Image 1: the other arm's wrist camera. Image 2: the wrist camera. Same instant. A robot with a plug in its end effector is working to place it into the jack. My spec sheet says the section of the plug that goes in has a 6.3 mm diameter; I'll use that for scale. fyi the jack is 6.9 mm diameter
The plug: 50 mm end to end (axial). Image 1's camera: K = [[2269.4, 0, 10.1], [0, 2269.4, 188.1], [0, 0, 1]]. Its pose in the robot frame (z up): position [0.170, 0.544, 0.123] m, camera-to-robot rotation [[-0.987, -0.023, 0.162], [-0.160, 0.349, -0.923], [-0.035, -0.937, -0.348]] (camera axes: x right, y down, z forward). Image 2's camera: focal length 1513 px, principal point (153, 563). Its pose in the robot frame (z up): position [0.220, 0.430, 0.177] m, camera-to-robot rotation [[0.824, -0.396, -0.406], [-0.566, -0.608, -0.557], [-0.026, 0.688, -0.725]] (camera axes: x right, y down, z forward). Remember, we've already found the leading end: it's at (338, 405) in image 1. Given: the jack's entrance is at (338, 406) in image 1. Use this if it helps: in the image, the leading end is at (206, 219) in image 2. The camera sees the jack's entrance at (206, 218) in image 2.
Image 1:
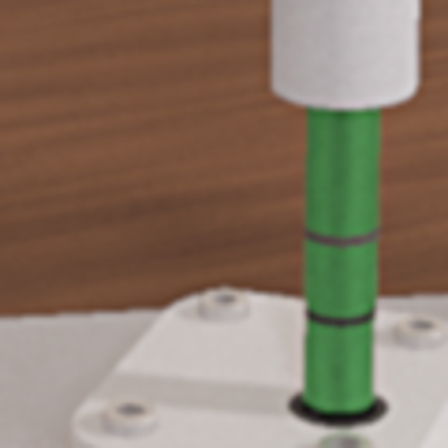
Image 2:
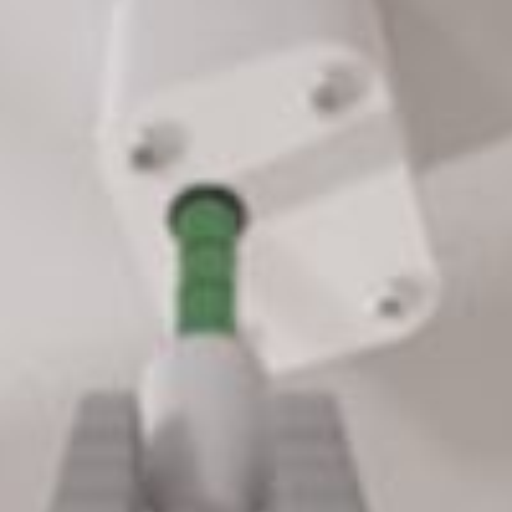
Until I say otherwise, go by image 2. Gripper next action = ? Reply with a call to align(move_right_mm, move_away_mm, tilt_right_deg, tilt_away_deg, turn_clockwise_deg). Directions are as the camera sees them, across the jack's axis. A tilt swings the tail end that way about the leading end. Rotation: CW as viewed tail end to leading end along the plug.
align(0.0, 0.0, 0, 0, 0)
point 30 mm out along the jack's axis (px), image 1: (343, 87)
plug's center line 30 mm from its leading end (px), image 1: (343, 85)
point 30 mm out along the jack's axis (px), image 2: (206, 386)
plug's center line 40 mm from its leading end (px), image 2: (206, 455)
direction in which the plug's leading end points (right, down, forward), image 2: [0.03, -0.69, 0.72]
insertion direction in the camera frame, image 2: [0.03, -0.69, 0.72]
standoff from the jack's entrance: 0.02 cm
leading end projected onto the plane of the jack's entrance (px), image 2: (206, 218)
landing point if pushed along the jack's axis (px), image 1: (338, 406)
